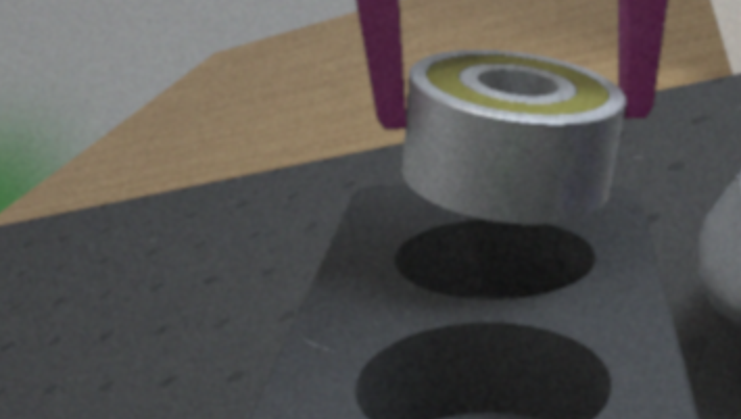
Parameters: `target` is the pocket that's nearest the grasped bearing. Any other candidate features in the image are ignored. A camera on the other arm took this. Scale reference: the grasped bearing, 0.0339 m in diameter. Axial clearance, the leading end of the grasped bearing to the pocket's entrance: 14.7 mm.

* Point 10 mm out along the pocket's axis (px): (494, 200)

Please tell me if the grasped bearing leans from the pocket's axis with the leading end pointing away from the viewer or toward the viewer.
Away
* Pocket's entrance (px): (495, 255)
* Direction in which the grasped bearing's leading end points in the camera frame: [-0.13, 0.86, 0.49]
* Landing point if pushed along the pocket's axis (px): (507, 260)
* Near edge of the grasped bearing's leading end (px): (506, 222)
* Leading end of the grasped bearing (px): (506, 178)
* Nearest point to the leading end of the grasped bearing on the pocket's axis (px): (494, 173)

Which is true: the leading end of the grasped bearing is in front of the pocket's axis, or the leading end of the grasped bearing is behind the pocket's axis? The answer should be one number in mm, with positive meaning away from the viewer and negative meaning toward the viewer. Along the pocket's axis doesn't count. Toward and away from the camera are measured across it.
-2.1

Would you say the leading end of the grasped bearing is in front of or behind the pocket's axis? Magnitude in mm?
In front, 2.1 mm

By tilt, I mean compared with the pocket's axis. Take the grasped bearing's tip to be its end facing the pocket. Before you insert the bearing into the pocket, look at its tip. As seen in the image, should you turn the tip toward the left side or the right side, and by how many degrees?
The right side, 7 degrees

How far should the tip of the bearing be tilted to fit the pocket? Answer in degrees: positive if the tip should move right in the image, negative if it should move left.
+7°
